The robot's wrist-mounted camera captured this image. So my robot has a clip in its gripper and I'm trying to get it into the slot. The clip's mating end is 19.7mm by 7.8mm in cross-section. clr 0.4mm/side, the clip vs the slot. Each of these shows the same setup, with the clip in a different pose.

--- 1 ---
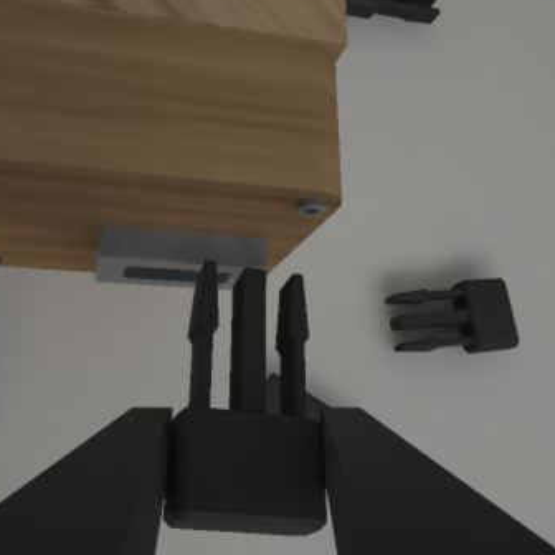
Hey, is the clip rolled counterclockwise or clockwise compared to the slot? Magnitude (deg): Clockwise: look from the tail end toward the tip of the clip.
2 deg clockwise
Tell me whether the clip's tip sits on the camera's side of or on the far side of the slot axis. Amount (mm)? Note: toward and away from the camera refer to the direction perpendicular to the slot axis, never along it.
12 mm to the camera's side
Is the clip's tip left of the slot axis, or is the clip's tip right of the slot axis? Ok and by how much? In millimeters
13 mm right
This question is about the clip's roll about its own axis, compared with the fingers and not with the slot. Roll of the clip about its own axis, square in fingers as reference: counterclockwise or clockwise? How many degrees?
16 deg clockwise
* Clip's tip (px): (249,276)
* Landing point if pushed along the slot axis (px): (249,258)
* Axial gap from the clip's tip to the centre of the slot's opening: 3 mm

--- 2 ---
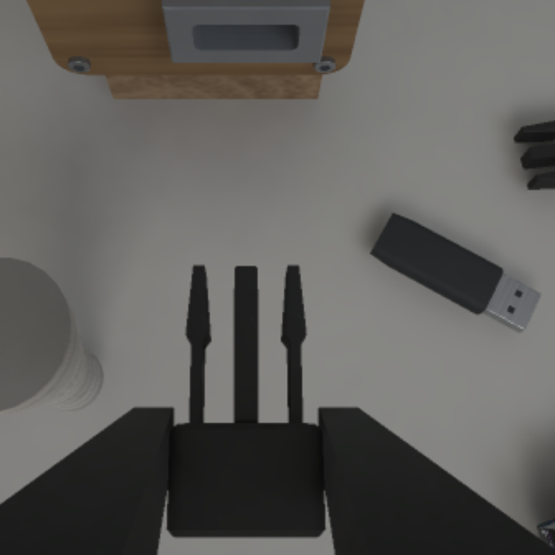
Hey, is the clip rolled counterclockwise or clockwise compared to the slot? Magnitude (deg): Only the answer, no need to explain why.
0 deg
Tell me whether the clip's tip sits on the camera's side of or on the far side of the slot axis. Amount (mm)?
0 mm
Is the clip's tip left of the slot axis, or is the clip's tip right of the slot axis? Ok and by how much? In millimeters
0 mm
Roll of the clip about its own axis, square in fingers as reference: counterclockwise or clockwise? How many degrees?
0 deg
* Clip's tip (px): (246,271)
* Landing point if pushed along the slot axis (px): (246,37)
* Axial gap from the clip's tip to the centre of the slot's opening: 47 mm

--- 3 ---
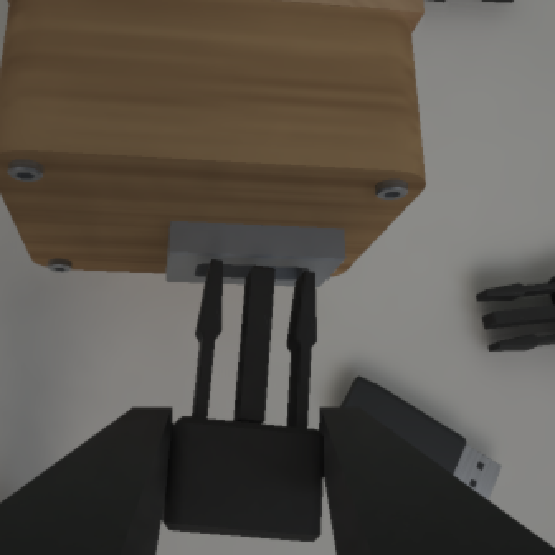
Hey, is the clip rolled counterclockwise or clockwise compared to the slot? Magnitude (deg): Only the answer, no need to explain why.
1 deg clockwise
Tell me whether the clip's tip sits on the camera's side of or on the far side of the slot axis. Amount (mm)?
8 mm to the camera's side
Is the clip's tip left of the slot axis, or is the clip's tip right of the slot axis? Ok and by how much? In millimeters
2 mm right
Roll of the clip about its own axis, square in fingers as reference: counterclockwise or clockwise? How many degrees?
9 deg clockwise
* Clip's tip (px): (260,271)
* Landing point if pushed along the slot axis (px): (260,259)
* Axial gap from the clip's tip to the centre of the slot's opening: 2 mm

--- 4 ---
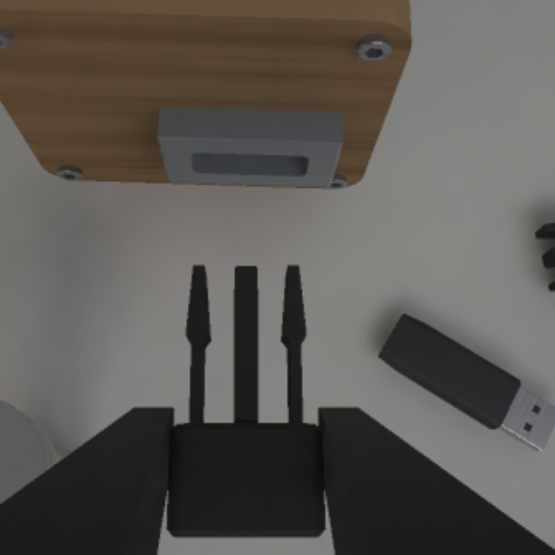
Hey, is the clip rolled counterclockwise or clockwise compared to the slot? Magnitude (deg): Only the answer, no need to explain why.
0 deg
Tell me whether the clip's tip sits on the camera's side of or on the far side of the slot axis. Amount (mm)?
3 mm to the far side
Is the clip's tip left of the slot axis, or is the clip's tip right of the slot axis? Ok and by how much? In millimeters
0 mm
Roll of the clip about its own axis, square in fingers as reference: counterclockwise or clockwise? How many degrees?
0 deg
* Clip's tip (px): (246,271)
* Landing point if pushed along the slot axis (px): (249,172)
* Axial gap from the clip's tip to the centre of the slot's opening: 19 mm

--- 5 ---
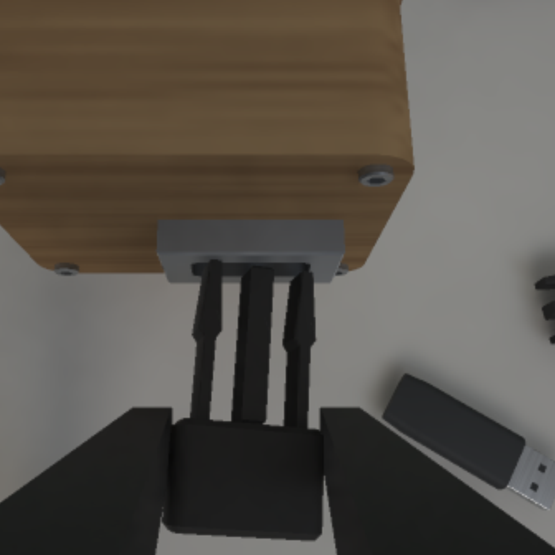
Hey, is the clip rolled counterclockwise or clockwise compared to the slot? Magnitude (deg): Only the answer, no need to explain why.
13 deg clockwise
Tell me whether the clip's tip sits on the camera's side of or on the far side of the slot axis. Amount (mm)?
2 mm to the camera's side
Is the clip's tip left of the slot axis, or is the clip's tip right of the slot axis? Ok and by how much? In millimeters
1 mm right
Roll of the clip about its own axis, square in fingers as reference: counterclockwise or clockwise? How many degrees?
13 deg clockwise
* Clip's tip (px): (257,271)
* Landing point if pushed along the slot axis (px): (257,267)
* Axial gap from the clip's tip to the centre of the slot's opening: 1 mm

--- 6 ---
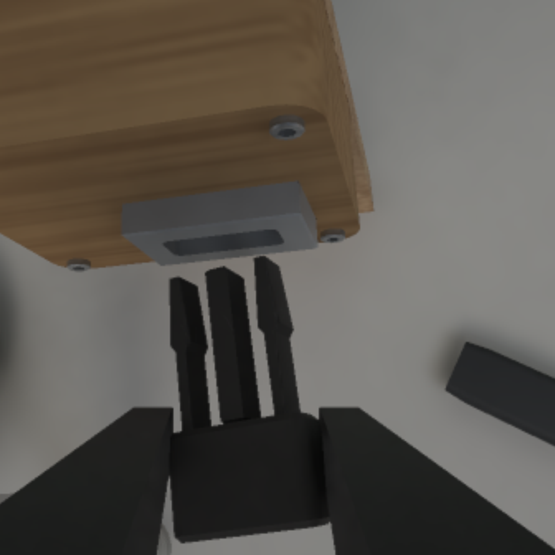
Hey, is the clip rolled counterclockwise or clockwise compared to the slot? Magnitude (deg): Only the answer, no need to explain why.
8 deg counterclockwise
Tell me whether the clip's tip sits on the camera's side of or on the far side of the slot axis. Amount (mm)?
0 mm
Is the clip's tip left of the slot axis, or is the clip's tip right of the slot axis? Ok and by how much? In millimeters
0 mm
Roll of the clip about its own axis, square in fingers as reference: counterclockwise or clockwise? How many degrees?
22 deg counterclockwise
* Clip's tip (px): (224,272)
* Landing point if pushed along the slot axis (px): (223,242)
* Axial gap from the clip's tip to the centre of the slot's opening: 5 mm

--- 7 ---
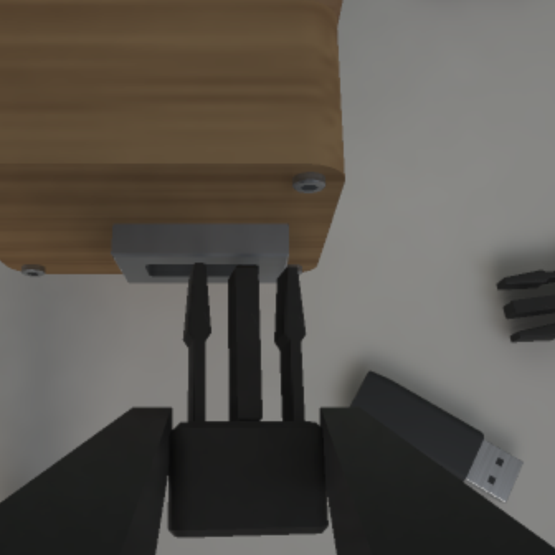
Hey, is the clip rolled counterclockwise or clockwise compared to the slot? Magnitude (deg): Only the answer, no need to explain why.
11 deg clockwise
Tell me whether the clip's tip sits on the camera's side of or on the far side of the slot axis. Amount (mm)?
8 mm to the camera's side
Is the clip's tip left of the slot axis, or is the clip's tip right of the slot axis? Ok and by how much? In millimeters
7 mm right
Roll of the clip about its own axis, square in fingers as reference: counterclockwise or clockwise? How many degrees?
11 deg clockwise
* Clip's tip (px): (242,271)
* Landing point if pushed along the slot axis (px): (242,258)
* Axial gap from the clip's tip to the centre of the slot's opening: 2 mm

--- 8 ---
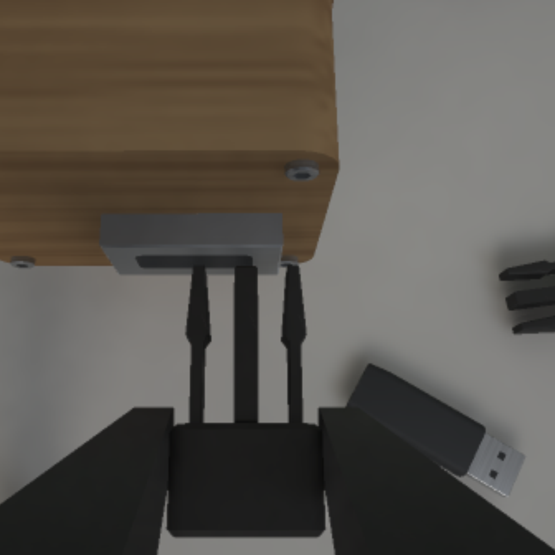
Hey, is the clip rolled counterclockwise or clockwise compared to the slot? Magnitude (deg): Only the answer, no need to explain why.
0 deg
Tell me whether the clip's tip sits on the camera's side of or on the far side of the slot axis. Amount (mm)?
5 mm to the camera's side
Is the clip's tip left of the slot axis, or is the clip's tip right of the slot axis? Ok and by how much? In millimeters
9 mm right
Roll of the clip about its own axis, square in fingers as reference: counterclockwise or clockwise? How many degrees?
0 deg
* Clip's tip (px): (246,271)
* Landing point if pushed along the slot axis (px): (246,255)
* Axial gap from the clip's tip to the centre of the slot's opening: 3 mm
